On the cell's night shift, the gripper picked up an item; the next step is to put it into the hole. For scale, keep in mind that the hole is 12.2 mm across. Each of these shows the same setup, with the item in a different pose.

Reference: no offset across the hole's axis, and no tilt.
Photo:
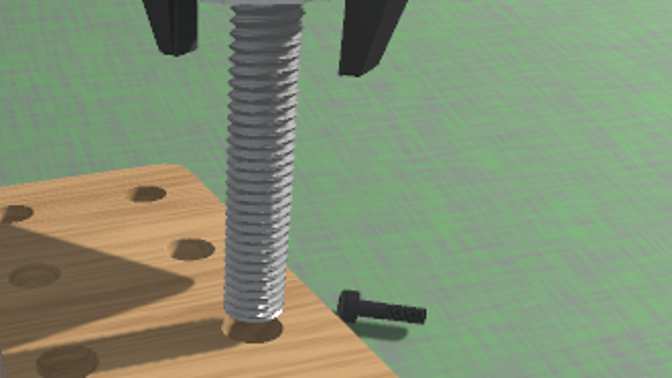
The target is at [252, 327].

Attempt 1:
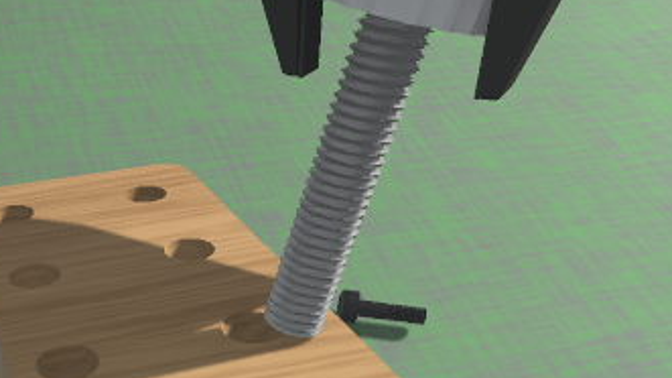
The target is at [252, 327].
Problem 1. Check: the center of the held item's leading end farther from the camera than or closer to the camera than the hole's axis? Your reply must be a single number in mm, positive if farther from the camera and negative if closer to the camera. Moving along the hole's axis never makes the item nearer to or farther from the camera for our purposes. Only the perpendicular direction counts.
0
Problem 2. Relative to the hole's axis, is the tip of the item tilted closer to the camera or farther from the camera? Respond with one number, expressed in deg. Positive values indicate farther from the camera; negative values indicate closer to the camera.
-3

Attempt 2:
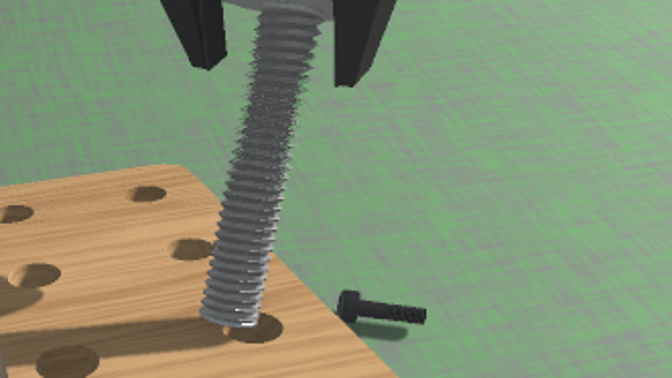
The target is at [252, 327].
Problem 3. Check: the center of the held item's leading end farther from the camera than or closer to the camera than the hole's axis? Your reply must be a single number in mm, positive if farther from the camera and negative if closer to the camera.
-1
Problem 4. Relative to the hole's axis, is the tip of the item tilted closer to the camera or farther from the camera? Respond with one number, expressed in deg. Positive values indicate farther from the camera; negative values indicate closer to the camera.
-16

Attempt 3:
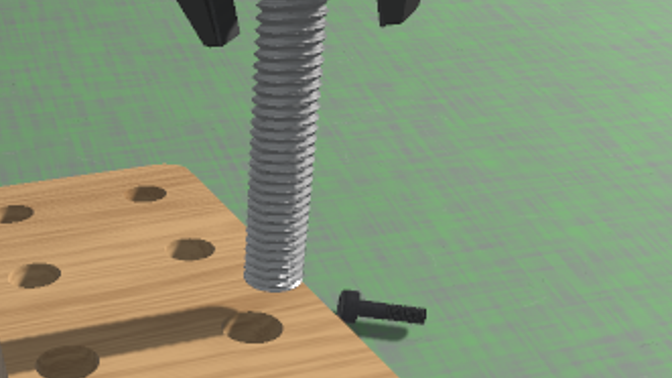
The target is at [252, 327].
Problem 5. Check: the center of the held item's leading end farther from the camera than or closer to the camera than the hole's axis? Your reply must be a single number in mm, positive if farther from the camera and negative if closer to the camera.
7
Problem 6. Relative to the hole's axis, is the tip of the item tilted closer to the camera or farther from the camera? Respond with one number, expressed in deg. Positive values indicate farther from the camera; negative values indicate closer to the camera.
0

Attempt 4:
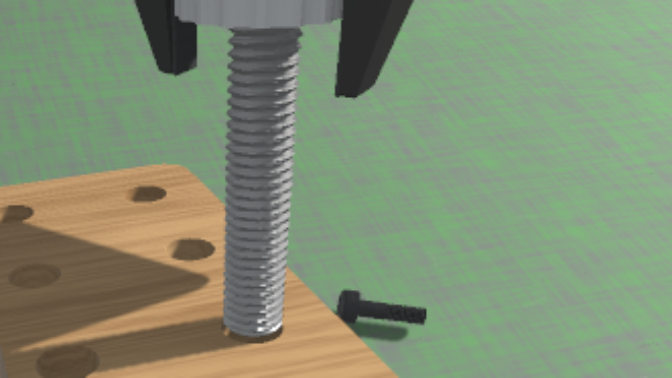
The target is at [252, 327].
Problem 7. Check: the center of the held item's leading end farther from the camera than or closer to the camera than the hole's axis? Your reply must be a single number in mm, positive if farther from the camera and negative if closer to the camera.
0
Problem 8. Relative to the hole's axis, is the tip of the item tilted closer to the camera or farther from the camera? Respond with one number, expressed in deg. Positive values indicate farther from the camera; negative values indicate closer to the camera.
0

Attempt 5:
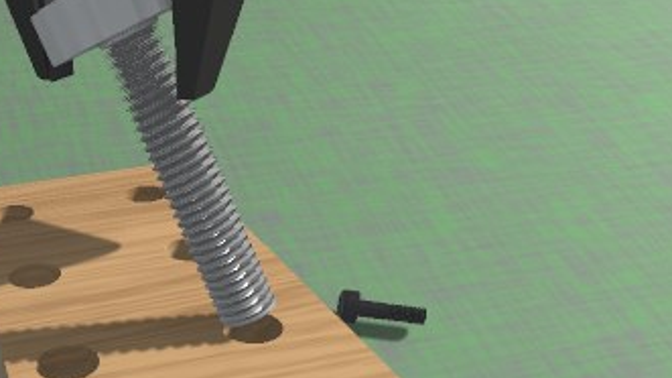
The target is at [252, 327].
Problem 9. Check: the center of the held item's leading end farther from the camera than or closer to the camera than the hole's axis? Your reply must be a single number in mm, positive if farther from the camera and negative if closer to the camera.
1
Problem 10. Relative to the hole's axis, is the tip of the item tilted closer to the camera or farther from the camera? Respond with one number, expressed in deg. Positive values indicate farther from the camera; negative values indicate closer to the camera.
-8

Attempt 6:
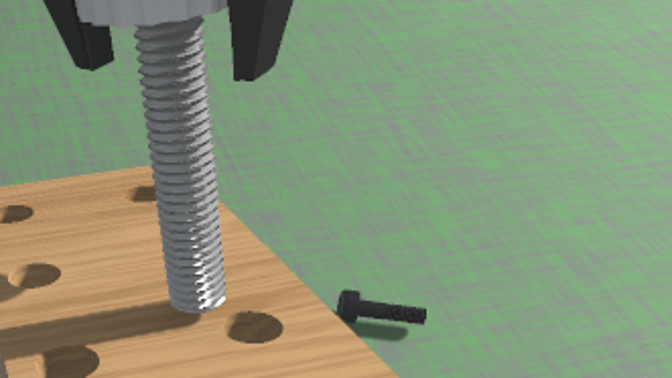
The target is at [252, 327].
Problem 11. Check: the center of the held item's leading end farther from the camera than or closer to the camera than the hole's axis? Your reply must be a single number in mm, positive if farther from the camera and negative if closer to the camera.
6
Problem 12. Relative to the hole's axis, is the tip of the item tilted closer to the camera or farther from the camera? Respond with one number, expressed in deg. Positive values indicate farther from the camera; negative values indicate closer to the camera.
3

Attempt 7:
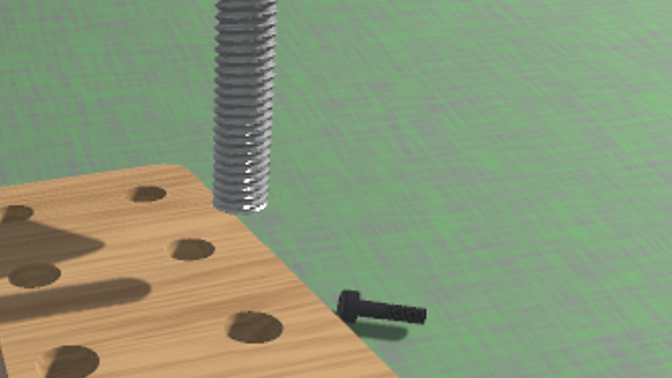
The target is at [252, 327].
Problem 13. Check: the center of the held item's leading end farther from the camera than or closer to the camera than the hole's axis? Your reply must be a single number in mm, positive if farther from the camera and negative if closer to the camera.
23
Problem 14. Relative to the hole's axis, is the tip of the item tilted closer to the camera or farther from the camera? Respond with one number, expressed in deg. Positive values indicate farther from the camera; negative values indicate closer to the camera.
0
